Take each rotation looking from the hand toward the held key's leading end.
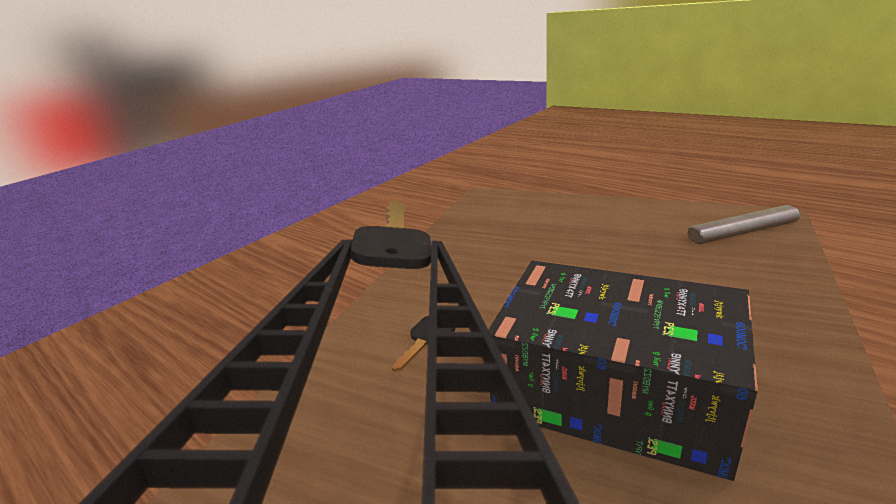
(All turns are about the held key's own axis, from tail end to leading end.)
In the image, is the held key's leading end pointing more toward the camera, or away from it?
away
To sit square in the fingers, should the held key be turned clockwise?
no
